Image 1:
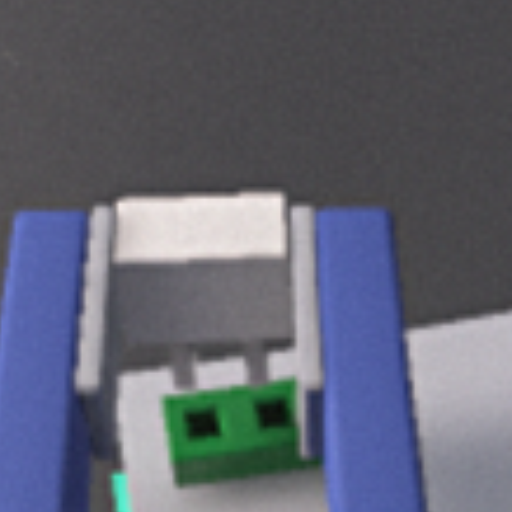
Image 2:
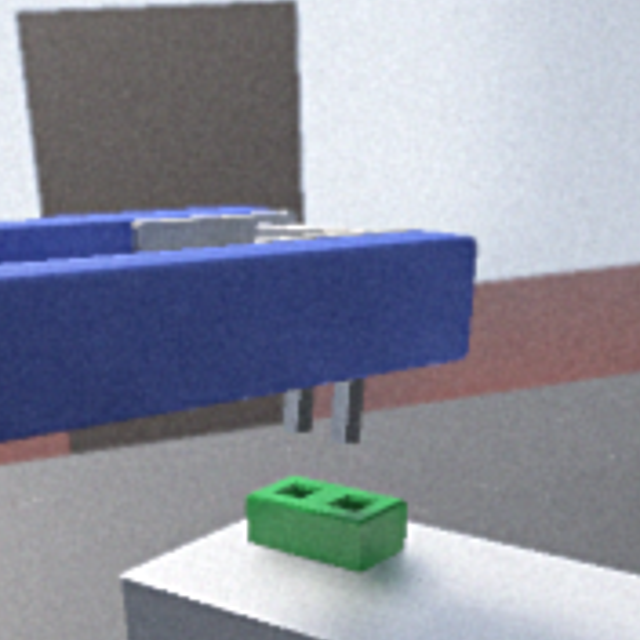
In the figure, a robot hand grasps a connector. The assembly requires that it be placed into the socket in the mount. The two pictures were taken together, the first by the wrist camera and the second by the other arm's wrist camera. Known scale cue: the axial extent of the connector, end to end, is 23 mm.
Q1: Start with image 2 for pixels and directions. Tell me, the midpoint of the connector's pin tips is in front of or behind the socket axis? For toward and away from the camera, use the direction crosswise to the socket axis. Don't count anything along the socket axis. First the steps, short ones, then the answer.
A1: Image 2: tip at (320, 436), socket at (324, 496)
Image 1: tip at (222, 379), socket at (239, 417)
Let g be the gap along the axis, d the offset away from image 2's camera, and s the offset to the right in image 2
s ≈ -0.3 mm
In image 2 it looks 6.9 mm out along the axis: 0.94 g + 0.33 d = 6.9
In image 1 it looks -1.3 mm across the axis (right is positive): -0.66 d + 0.75 s = -1.3
Solving: g = 6.8 mm, d = 1.6 mm
Final answer: Behind
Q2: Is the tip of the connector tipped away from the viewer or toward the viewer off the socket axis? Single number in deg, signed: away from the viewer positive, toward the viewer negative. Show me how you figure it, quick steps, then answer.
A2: If it were straight, the connector would be seen about 74° from end-on
It's seen about 82° from end-on
Its upper end leans 82 - 74 = 8° away from the viewer, so its tip points toward the viewer
Final answer: -8
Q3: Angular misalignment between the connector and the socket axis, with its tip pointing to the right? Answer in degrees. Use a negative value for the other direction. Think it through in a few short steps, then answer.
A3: Tip at (320, 436)
20 mm back along its center line: (335, 254)
If it were straight, that would be at (315, 256)
The difference has a component of 19.9 px to the right
At about 9.17 px/mm, that's 19.9 / 9.17 = 2.2 mm
Its upper end leans asin(2.2 / 20) = 6° that way, so its tip points to the left
Final answer: -6
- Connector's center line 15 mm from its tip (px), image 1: (207, 281)
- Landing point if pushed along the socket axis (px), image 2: (321, 492)
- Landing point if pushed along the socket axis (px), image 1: (227, 410)
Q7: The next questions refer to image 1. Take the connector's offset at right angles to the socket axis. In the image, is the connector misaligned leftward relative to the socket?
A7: Yes
